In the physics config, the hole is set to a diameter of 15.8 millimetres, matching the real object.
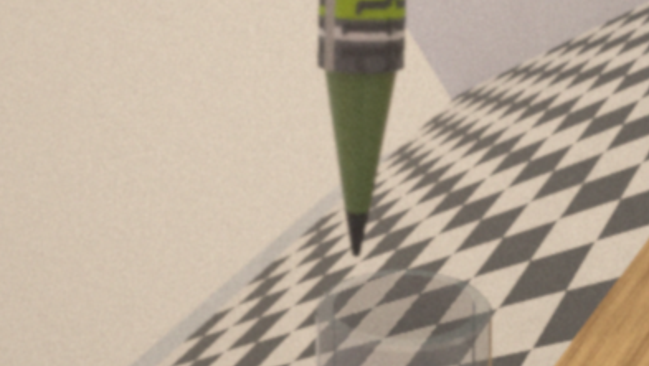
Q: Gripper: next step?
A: Move the grasped component 5.5 mm right and 6.1 mm toward the camera. Then guide it straight in.
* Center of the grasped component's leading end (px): (356, 255)
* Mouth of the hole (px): (404, 304)
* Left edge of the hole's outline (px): (333, 304)
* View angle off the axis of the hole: 64.7°
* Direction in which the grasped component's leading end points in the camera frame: [-0.03, 0.99, 0.11]
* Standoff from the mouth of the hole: 3.2 mm
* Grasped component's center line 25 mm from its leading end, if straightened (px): (355, 44)
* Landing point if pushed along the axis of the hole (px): (356, 280)
